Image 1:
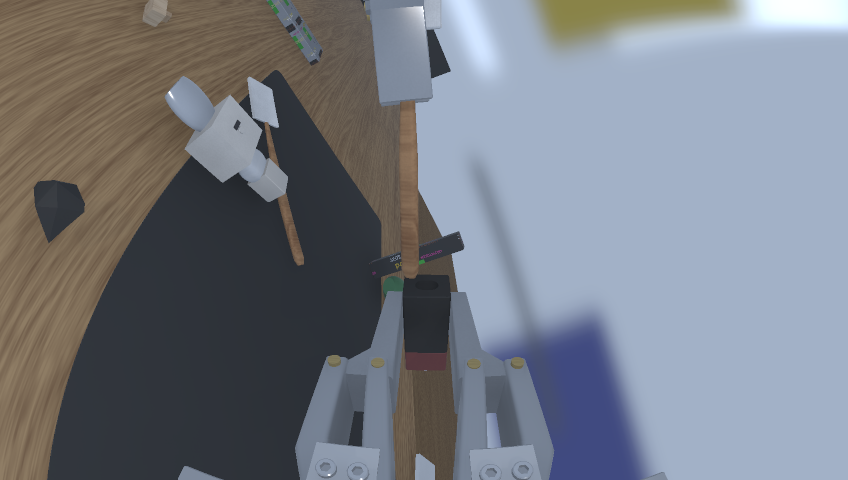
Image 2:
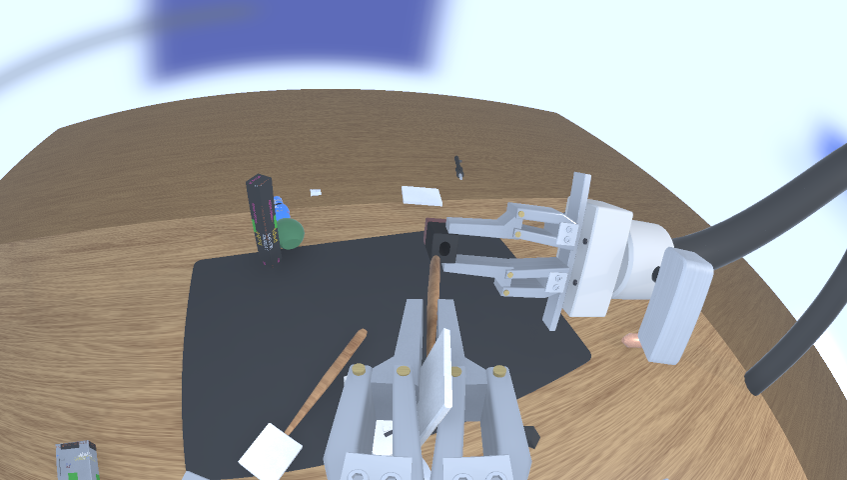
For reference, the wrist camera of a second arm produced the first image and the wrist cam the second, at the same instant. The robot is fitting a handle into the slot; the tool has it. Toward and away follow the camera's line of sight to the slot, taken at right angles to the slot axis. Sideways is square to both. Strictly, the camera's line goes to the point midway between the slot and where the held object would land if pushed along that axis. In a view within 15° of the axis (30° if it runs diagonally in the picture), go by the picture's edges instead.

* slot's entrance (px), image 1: (426, 285)
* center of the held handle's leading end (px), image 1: (410, 276)
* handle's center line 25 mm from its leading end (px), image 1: (409, 226)
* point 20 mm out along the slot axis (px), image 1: (427, 247)
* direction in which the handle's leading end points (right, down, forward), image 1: [0.01, 0.95, 0.31]
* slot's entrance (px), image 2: (444, 248)
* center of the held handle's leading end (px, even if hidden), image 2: (435, 259)
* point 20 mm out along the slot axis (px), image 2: (449, 258)
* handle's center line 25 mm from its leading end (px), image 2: (434, 272)
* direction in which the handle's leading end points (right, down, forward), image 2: [0.05, -0.28, 0.96]
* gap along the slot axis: 0.5 mm
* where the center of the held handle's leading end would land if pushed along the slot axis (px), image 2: (435, 258)
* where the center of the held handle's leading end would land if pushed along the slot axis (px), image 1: (410, 277)
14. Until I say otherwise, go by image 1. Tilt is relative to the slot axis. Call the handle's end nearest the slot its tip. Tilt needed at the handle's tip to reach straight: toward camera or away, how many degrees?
Away, 9°
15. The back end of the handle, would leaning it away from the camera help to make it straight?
No
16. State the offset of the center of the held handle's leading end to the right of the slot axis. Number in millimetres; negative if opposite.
-7.7
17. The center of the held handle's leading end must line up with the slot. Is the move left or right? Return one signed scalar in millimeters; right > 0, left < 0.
7.7
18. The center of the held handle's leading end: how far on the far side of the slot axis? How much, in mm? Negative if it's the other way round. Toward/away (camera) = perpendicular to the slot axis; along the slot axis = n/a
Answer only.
6.3
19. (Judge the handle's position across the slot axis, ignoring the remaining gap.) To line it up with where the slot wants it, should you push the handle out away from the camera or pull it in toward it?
Pull in
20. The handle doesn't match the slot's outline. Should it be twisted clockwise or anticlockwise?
anticlockwise
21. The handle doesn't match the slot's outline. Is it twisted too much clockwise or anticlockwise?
clockwise
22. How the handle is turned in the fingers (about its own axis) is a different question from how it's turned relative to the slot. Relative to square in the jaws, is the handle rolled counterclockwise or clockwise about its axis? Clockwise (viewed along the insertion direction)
clockwise
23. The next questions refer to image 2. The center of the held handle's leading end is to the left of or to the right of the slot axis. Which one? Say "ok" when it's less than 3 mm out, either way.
left
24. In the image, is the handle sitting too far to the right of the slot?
No
